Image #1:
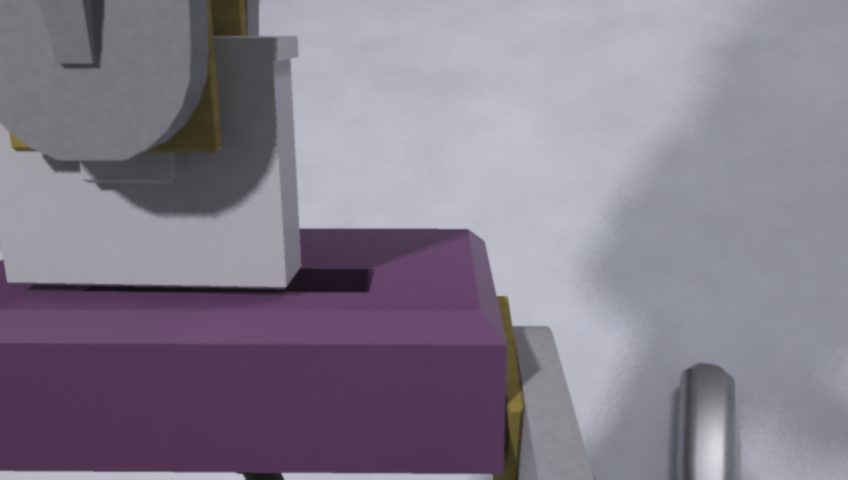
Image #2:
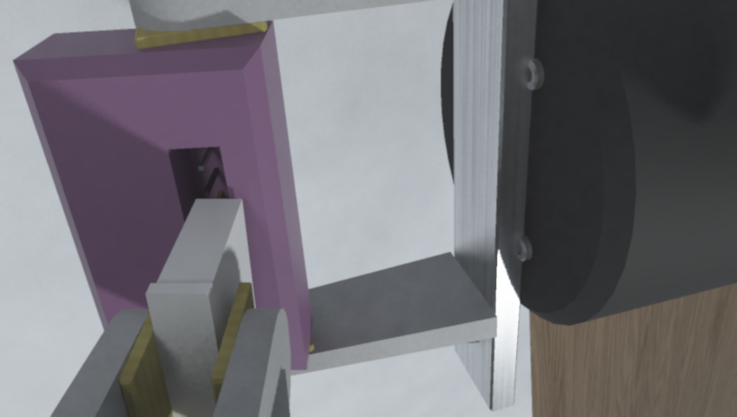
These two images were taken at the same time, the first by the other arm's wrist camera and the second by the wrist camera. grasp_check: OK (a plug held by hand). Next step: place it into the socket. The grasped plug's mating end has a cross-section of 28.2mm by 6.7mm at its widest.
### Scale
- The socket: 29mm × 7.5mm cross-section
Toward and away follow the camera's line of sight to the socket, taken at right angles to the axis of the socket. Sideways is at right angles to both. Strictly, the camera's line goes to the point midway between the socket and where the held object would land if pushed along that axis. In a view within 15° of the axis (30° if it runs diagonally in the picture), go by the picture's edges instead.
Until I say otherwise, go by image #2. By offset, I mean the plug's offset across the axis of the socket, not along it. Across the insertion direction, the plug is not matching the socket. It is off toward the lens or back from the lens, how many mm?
Back from the lens, 5.8 mm.

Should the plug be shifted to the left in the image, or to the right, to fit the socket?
It should be shifted to the left.

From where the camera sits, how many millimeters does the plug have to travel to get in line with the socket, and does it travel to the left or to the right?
4.8 mm, to the left

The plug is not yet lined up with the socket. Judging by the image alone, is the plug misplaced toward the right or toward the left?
Toward the right

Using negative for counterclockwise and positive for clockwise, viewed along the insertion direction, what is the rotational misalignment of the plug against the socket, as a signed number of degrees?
+3°

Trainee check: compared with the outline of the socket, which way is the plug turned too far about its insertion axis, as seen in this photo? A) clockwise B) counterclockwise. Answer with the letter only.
A

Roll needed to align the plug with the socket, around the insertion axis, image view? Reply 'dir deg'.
ccw 3
